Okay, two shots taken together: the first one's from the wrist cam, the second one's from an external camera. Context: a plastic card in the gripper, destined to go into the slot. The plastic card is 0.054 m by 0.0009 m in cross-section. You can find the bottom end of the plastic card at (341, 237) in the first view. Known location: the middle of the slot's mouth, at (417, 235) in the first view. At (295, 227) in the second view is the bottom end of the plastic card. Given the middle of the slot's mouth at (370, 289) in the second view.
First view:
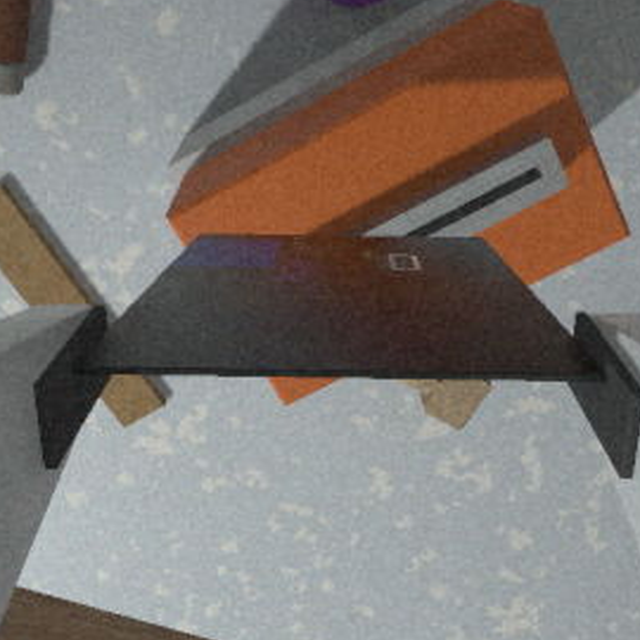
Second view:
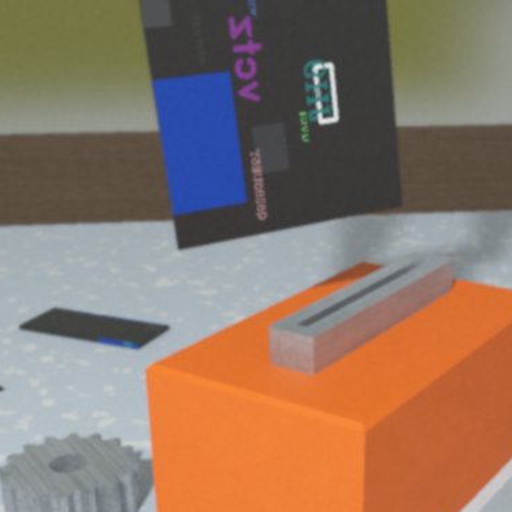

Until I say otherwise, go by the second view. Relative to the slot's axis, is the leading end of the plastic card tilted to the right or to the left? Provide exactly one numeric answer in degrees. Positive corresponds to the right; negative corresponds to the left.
6
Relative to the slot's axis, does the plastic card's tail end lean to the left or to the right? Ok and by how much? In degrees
6° left
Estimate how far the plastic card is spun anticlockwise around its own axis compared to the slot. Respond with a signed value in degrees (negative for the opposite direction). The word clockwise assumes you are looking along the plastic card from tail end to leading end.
-29
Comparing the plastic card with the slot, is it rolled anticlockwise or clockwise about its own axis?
clockwise
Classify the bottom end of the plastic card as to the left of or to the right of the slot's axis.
left
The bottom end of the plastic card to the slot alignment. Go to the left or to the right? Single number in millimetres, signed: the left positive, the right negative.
-17
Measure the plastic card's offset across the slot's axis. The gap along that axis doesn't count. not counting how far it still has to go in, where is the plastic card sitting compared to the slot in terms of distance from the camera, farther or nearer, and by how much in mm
nearer, 5 mm
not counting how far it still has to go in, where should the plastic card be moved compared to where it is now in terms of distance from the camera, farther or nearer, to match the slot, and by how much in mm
farther, 5 mm
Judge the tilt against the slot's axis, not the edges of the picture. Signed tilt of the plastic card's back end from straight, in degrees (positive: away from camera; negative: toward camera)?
+5°
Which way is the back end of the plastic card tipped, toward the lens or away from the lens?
Away from the lens
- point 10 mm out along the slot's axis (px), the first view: (423, 249)
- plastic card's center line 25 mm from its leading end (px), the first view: (340, 261)
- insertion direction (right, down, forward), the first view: [-0.04, -0.43, 0.90]
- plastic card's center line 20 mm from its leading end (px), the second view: (284, 132)
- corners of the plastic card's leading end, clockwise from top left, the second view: (183, 249), (395, 207), (397, 207), (185, 249)
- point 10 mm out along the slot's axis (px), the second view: (371, 246)
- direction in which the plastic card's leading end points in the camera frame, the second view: [0.11, 0.94, 0.33]
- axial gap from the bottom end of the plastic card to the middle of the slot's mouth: 15 mm
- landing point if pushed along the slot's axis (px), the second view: (296, 295)
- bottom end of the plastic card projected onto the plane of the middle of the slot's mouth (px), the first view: (337, 215)
